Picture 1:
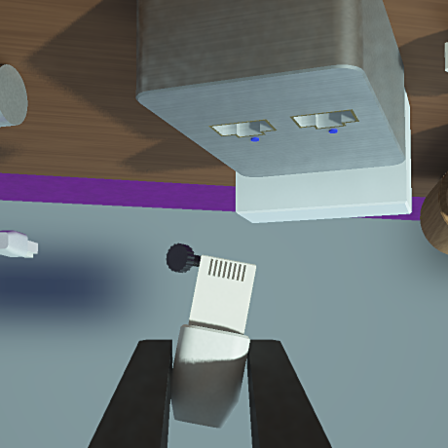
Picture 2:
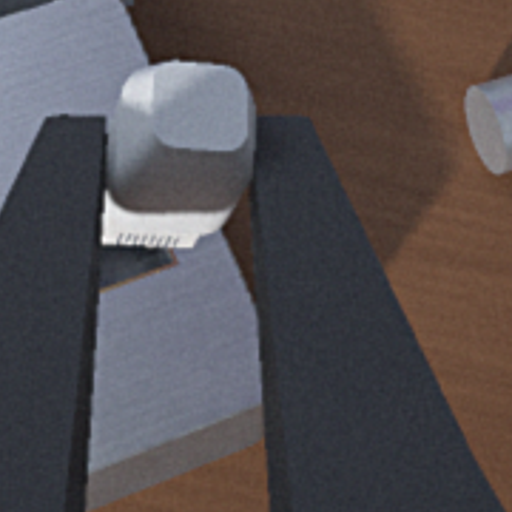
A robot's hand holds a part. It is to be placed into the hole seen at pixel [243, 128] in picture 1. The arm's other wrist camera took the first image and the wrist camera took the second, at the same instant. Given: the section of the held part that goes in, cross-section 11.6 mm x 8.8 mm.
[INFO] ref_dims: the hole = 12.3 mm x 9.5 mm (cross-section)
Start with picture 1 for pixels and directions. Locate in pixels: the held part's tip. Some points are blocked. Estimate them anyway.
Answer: (228, 261)

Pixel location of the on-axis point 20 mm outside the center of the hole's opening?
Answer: (243, 216)

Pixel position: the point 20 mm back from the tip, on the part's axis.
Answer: (211, 354)

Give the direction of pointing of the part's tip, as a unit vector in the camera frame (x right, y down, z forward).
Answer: [0.18, -0.98, 0.09]

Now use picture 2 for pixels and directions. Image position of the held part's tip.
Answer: (145, 220)

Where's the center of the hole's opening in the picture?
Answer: (126, 255)

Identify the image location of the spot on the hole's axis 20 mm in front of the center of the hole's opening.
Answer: (121, 203)

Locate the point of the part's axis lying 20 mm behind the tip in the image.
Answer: (174, 159)

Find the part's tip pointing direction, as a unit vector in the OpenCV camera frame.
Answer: [-0.20, 0.45, 0.87]

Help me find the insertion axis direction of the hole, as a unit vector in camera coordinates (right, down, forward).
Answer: [-0.02, 0.47, 0.88]

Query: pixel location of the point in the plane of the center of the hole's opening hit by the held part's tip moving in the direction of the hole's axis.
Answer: (149, 300)

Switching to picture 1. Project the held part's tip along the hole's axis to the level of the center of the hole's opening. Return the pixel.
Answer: (228, 118)

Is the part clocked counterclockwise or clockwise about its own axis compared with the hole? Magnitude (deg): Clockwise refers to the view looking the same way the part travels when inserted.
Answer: 21° clockwise

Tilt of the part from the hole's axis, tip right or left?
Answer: right

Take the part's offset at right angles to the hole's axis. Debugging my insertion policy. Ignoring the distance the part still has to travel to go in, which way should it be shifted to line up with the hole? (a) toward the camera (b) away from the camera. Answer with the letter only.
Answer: b

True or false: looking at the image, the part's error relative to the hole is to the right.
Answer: False

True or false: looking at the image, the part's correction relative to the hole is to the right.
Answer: True

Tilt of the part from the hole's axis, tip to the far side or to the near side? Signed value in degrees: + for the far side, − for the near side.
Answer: +1

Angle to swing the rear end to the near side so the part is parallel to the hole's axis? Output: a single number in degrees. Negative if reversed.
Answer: -1

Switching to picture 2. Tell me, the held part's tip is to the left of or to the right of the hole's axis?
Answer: right
